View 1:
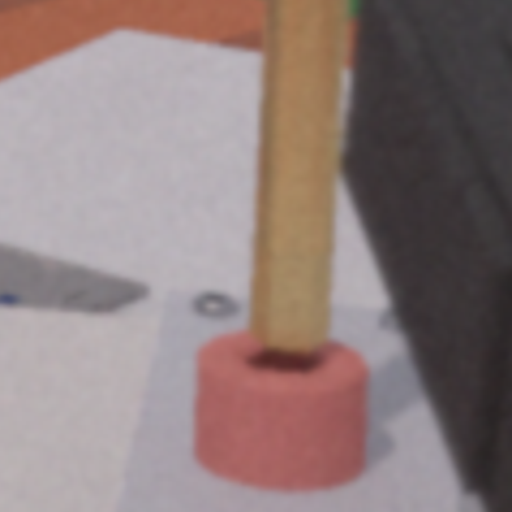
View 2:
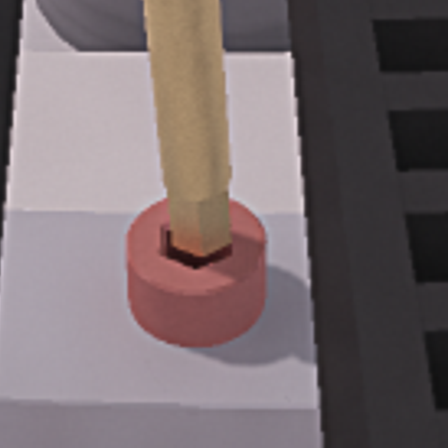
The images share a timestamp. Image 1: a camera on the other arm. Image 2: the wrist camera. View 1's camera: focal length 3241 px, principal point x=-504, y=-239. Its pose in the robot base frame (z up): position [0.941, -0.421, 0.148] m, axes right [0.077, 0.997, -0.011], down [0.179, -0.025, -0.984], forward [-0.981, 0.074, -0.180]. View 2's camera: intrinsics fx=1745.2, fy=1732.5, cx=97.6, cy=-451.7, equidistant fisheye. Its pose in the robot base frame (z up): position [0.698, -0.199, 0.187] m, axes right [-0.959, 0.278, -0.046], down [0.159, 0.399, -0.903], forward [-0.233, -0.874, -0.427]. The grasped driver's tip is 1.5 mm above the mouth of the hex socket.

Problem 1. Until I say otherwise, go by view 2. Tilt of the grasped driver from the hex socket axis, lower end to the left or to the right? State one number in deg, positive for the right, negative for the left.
2.7

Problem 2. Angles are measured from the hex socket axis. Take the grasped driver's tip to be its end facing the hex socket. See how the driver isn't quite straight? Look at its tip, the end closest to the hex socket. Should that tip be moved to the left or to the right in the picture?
Left

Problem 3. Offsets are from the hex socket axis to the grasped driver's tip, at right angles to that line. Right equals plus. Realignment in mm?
-0.7 mm

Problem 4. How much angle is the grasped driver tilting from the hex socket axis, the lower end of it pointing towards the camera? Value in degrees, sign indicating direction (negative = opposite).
-0.9
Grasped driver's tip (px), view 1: x=288, y=339
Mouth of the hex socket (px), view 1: x=282, y=357
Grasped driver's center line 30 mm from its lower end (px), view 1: x=304, y=33
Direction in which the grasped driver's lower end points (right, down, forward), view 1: [0.01, 0.97, 0.23]
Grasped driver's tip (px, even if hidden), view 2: x=202, y=234
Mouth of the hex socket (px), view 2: x=196, y=240
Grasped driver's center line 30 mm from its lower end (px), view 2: x=185, y=42
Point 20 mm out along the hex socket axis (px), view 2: x=193, y=116
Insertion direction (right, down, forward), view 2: [0.05, 0.90, 0.43]
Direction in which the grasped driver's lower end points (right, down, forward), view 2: [0.09, 0.89, 0.44]
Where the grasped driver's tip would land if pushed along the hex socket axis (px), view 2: x=202, y=243
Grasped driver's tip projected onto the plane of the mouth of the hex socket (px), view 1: x=287, y=355

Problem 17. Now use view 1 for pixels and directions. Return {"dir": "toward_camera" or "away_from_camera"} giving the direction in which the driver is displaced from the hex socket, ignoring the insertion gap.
{"dir": "away_from_camera"}
